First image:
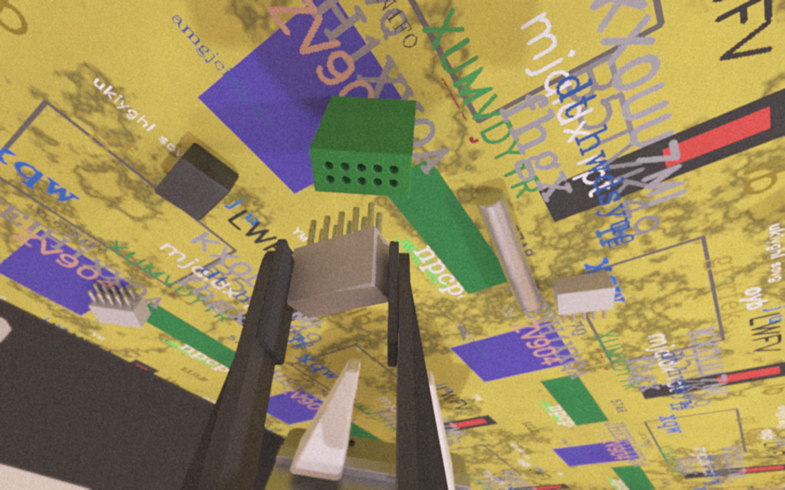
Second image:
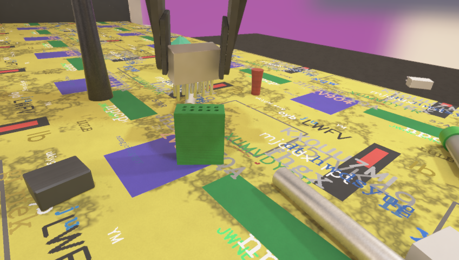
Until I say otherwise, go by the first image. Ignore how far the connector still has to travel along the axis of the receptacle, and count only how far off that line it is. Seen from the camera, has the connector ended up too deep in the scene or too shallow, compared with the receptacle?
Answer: Too deep

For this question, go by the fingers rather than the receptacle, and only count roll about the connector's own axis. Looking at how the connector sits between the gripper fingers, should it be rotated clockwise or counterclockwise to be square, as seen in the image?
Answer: Clockwise

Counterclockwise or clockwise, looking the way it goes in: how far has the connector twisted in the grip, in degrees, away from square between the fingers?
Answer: counterclockwise, 26.0 degrees

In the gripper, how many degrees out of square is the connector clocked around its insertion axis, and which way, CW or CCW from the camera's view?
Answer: 26.0° CCW

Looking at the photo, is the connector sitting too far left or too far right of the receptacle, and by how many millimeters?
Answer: Too far left, 1 mm

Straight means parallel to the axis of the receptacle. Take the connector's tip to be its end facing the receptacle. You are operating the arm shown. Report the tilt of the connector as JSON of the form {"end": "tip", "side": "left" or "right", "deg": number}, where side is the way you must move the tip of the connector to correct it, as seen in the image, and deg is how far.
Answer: {"end": "tip", "side": "right", "deg": 5.9}

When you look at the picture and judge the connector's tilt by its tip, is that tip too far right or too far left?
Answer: The tip is too far left.

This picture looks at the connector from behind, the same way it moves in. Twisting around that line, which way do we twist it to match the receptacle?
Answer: Clockwise.

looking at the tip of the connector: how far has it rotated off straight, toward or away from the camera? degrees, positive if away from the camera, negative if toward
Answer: -9.7°

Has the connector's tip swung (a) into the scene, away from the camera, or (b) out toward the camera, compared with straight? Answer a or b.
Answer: b
